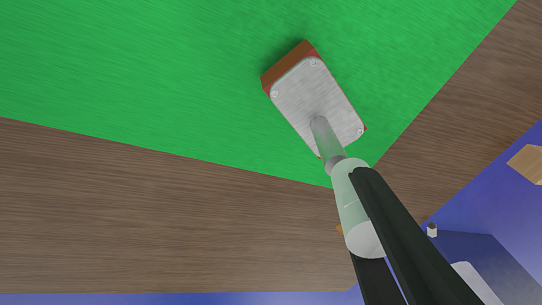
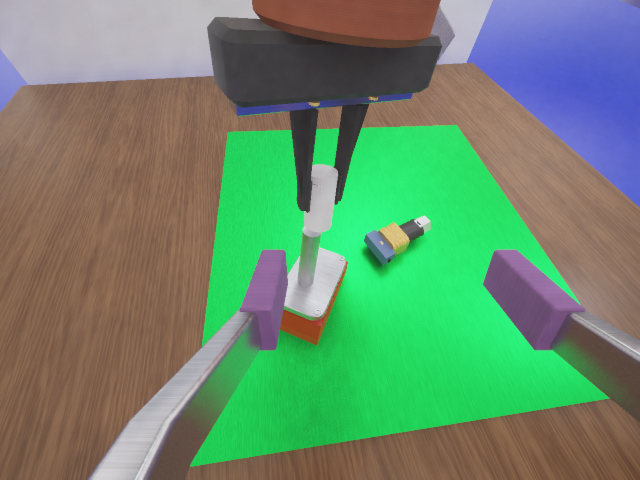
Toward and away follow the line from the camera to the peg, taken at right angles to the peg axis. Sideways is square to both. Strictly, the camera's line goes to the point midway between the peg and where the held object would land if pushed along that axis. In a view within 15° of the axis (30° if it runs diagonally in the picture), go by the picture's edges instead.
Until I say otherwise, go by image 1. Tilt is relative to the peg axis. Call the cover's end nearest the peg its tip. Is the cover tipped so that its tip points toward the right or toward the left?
Its tip points toward the right.

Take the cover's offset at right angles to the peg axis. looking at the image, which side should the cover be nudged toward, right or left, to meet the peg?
left

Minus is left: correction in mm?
-4 mm
